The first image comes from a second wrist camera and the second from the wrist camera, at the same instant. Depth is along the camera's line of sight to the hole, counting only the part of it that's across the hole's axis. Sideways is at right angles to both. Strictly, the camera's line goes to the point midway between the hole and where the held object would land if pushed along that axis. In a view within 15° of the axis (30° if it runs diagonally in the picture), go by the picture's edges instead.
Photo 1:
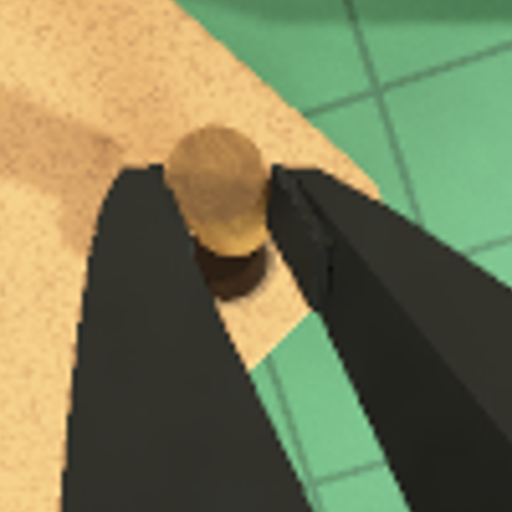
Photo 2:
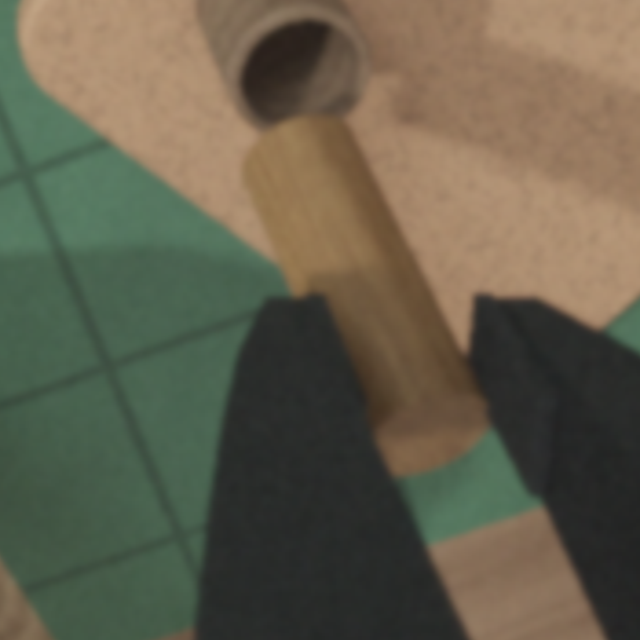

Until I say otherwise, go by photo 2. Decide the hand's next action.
Swing the held item's rear end 20° towards the camera, pivoting on its tip. Move the held item 4 mm right and 7 mm towards the camera. Then slide it straight in.
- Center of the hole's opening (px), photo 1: (226, 260)
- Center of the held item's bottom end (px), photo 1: (232, 214)
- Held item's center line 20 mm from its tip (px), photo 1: (223, 194)
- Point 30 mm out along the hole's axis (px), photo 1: (245, 307)
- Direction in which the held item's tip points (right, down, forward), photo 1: [0.25, 0.14, 0.96]
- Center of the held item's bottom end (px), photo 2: (298, 157)
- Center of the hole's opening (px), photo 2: (300, 75)
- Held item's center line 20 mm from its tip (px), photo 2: (367, 305)
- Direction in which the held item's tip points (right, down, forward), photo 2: [-0.25, -0.77, 0.59]
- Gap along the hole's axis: 3 mm
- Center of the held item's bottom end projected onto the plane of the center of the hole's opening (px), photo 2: (290, 141)
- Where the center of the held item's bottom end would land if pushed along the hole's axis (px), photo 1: (230, 210)
